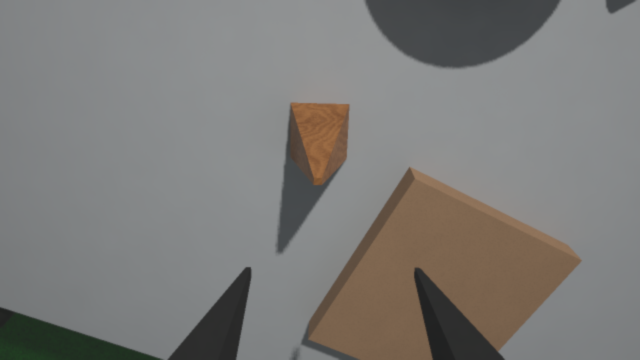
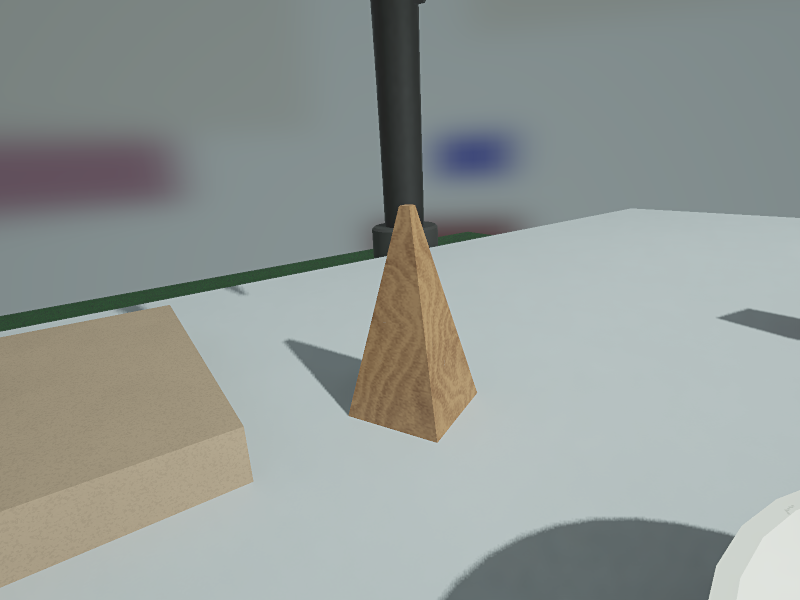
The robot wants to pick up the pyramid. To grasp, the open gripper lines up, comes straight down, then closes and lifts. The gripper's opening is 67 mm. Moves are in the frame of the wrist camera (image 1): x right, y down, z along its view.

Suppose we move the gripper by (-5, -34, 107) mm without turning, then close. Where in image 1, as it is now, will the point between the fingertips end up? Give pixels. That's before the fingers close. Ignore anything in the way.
(320, 185)

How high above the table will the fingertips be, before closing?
53 mm

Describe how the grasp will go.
The fingers miss it, and close on air.

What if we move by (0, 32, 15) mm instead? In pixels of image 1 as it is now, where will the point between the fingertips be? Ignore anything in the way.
(331, 335)

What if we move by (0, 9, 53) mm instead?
(329, 266)

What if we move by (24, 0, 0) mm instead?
(390, 271)

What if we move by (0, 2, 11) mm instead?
(331, 270)

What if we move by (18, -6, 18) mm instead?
(370, 248)

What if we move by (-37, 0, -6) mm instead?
(239, 274)
